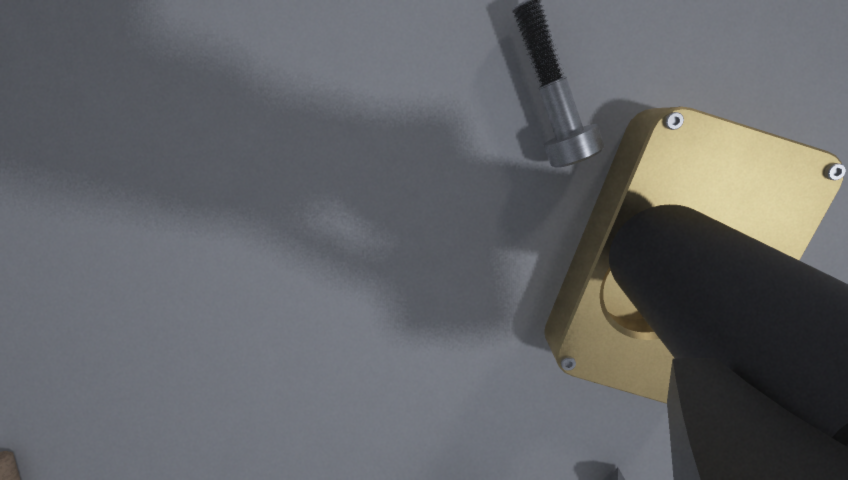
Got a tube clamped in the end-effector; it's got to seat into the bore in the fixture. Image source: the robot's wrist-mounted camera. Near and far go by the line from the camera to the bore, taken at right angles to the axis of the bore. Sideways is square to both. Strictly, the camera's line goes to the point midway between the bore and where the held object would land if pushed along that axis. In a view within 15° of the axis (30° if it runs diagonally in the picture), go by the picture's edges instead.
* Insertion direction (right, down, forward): [0.04, -0.26, 0.96]
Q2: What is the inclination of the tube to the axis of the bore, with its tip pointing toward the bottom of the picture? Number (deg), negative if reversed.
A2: -4
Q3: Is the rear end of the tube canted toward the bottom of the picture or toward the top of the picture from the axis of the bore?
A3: Down
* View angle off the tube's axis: 28°
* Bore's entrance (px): (653, 292)
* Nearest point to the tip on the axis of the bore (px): (673, 309)
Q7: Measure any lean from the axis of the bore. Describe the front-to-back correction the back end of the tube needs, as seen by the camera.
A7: Leaning away from the camera
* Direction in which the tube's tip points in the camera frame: [0.12, -0.29, 0.95]
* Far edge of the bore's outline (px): (688, 317)
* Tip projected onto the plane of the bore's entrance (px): (643, 242)
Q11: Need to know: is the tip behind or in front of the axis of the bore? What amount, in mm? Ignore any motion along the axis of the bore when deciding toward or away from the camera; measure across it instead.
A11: 15 mm in front
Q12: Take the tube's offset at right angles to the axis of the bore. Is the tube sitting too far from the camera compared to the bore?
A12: No
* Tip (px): (663, 255)
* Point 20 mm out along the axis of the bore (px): (682, 316)
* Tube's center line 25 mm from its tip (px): (701, 286)
